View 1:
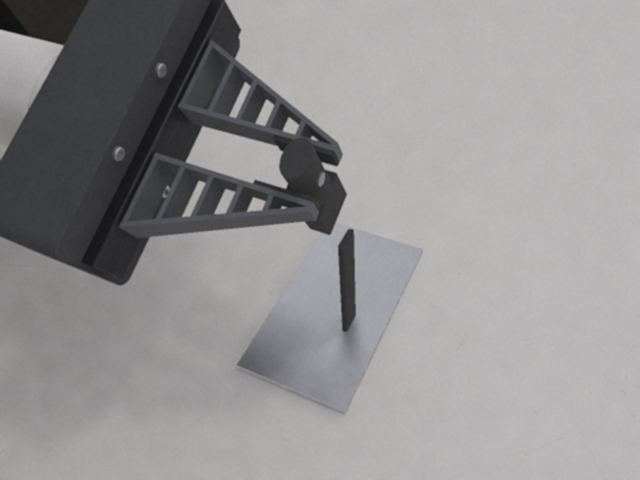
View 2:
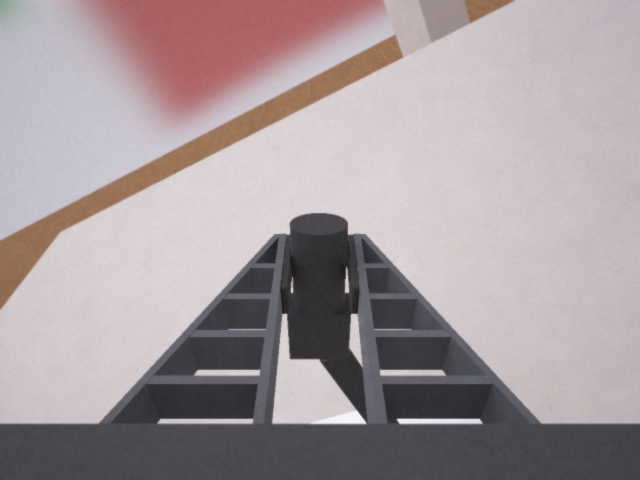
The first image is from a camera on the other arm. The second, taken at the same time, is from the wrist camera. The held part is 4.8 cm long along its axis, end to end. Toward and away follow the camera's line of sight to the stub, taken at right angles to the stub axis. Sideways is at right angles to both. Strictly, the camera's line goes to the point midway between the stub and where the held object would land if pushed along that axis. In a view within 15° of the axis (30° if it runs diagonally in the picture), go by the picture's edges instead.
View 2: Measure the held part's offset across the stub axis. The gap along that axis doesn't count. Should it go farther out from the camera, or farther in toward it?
Farther out from the camera, 6.6 mm.
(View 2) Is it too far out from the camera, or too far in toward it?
Too far in toward the camera, 6.6 mm.
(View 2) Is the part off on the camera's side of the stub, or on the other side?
the camera's side
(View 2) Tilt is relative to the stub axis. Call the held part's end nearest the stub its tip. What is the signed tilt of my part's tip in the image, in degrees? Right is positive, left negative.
-23°
